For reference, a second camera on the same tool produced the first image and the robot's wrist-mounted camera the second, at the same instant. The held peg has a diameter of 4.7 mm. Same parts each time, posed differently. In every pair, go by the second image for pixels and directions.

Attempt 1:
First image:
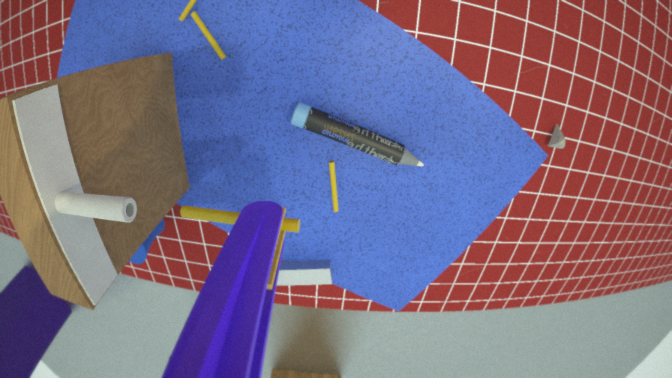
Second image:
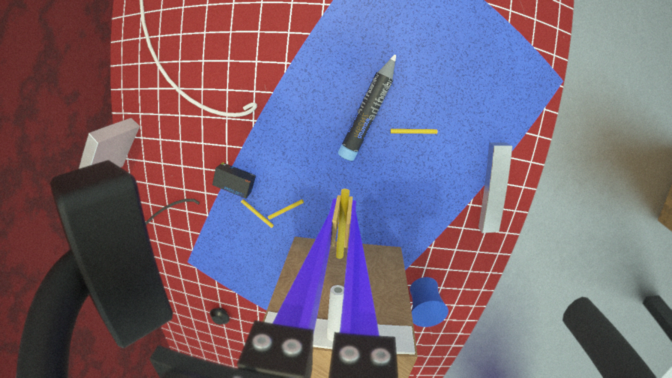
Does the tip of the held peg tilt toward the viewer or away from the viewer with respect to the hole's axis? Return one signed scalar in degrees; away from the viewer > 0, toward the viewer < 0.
5
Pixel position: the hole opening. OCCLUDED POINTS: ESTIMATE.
[338, 290]

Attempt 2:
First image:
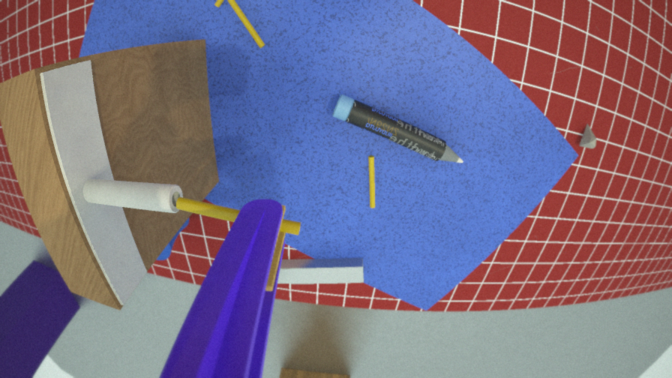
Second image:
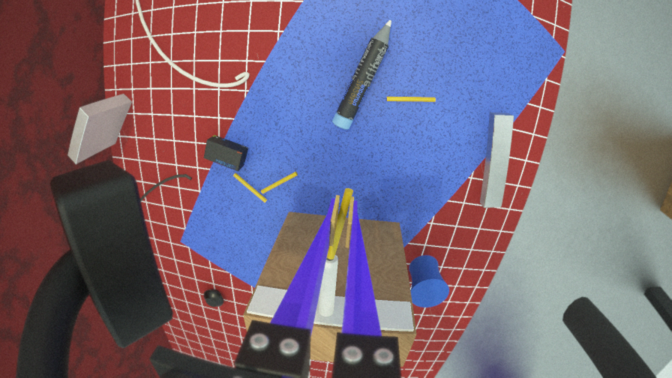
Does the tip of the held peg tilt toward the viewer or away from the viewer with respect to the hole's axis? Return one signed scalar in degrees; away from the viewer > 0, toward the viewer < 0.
-1
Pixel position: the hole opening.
[329, 257]
